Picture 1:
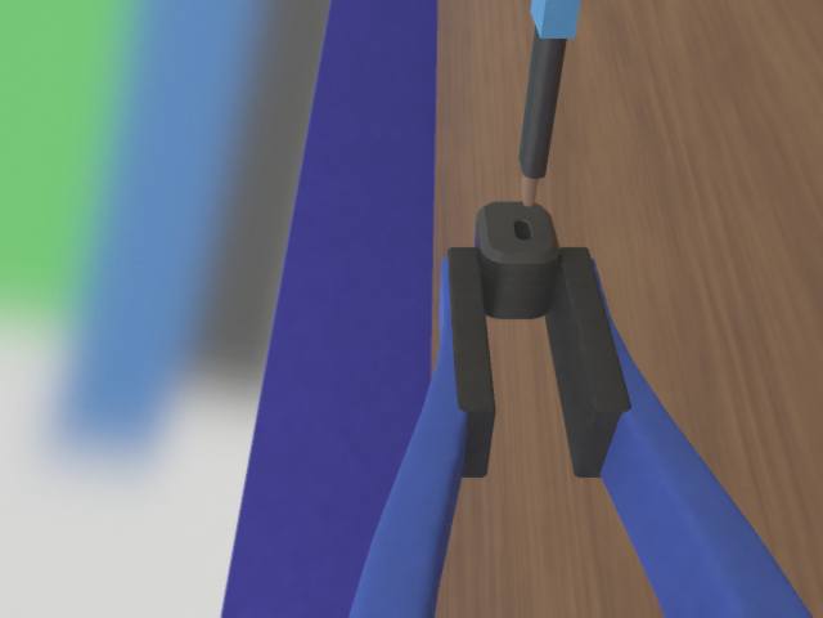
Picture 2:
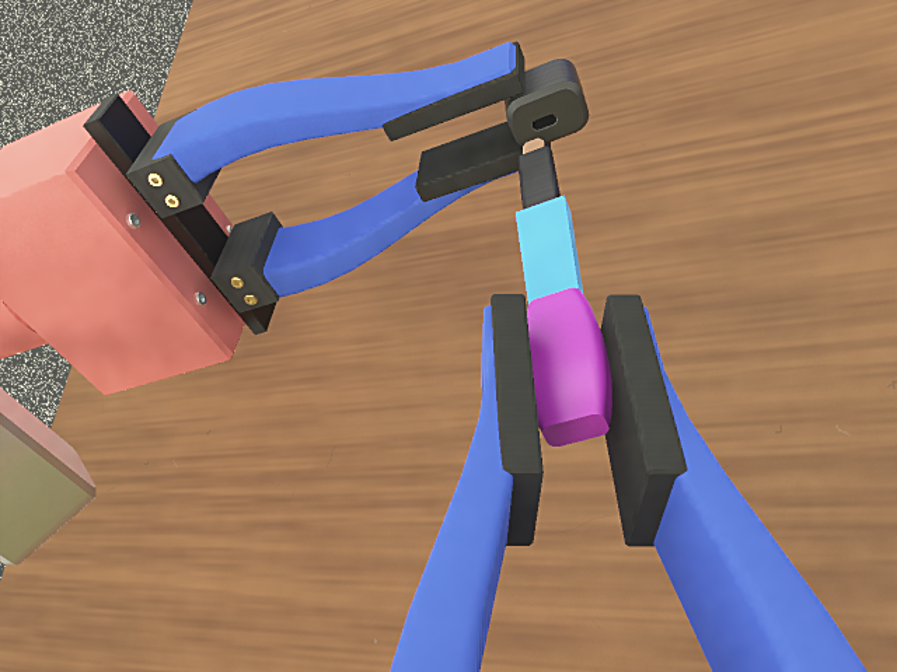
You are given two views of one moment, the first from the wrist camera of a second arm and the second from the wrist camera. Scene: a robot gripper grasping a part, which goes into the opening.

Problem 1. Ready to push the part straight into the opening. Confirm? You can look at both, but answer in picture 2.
Not yet. Move the part 3.9 mm right. Then slide it straight in.

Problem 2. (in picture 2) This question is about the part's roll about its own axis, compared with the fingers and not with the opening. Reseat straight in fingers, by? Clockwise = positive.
+23.8°

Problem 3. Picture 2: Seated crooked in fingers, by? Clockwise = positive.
-23.8°
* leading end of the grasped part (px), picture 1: [527, 200]
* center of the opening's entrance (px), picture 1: [522, 229]
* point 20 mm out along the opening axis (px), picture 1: [534, 139]
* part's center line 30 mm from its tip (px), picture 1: [549, 41]
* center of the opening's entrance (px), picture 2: [544, 122]
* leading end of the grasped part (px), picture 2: [532, 142]
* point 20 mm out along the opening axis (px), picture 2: [551, 159]
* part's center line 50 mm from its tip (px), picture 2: [549, 258]
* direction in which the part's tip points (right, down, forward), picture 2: [0.01, -0.68, 0.73]
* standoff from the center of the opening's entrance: 9.4 mm
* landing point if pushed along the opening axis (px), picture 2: [530, 126]
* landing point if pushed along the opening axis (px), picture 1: [522, 240]
